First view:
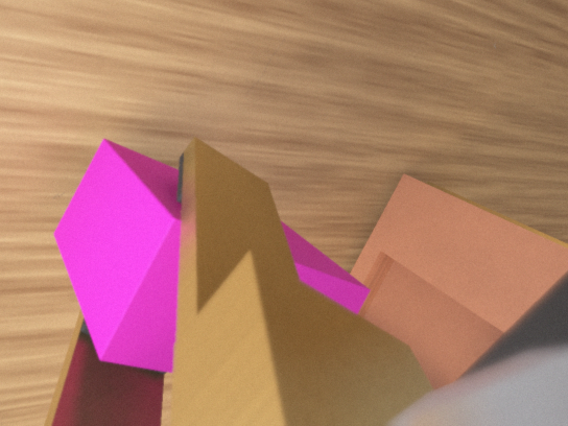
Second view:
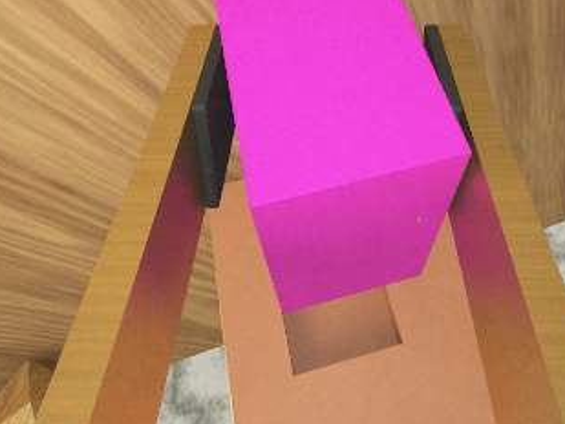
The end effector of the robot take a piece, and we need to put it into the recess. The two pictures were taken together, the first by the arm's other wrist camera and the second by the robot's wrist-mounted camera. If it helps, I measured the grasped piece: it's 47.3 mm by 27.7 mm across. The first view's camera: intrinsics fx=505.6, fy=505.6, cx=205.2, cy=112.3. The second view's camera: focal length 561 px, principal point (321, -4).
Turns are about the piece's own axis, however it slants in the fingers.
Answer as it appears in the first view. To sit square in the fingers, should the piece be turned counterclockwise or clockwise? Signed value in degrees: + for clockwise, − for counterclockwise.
14
